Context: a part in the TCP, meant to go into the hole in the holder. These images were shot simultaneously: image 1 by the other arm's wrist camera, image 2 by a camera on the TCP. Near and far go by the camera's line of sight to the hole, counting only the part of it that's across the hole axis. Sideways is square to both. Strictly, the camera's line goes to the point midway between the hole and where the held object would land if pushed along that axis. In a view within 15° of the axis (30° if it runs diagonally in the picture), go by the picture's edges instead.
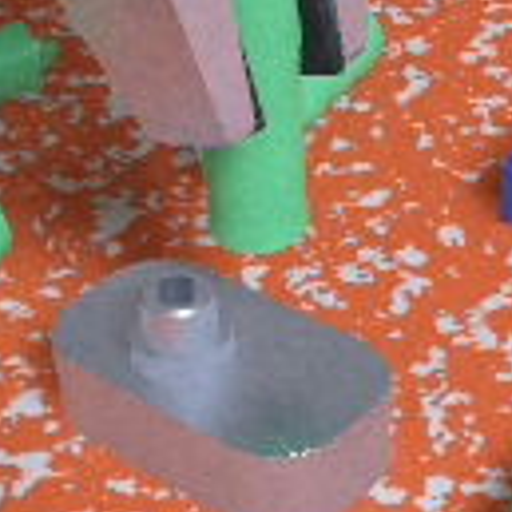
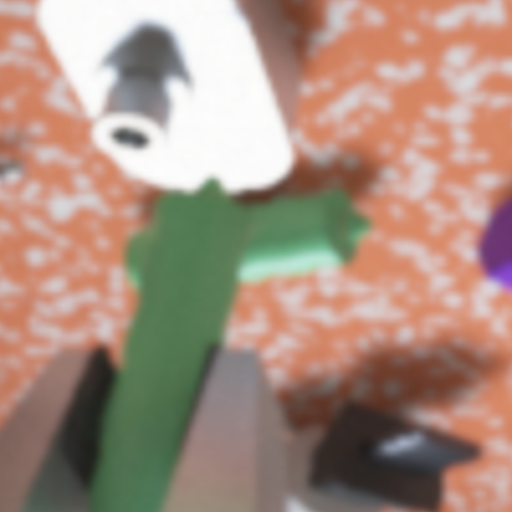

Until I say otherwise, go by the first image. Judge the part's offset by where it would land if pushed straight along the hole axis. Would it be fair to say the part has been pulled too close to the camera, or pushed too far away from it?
pushed
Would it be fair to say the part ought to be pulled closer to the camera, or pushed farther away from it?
pulled
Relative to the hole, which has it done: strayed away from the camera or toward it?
away
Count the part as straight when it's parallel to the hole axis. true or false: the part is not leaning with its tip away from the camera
false
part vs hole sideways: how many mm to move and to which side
11.5 mm, left
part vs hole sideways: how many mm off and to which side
11.5 mm, right
